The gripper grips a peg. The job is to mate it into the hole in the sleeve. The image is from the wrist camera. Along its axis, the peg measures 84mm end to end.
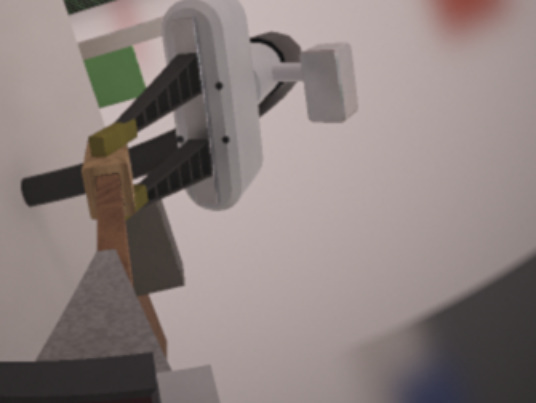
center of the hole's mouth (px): (108, 192)
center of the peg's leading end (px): (110, 191)
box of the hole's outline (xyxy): [93, 173, 124, 210]
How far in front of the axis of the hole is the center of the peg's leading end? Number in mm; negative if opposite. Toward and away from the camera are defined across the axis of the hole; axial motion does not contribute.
4
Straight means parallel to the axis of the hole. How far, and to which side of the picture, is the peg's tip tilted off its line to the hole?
1.9° to the left
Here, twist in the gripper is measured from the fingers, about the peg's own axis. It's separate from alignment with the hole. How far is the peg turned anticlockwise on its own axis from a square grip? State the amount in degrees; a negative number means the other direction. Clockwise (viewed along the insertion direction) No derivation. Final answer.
0.0
